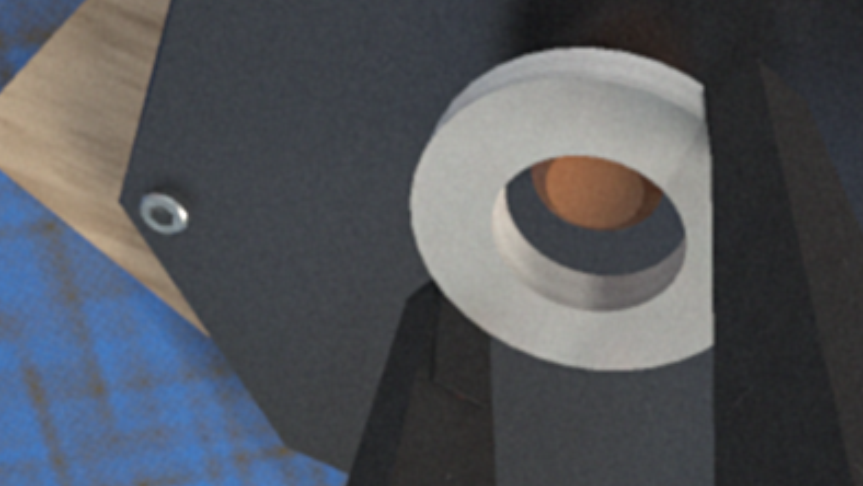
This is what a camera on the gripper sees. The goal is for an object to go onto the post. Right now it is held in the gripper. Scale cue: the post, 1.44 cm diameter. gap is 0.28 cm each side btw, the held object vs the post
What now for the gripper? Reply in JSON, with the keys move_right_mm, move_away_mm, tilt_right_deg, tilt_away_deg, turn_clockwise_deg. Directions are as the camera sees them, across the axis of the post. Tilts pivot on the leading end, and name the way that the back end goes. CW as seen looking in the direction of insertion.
{"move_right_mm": -0.7, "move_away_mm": -1.6, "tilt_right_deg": 0, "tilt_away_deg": 0, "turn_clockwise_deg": 0}
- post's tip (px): [594, 188]
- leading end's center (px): [597, 202]
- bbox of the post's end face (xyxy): [546, 147, 643, 227]
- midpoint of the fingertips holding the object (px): [588, 199]
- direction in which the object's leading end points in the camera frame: [0.18, -0.59, 0.79]
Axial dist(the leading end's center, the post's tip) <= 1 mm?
yes
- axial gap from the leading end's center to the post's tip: 0 mm
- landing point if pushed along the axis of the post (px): [597, 201]
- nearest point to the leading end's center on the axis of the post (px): [594, 189]
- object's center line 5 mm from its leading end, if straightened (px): [589, 231]
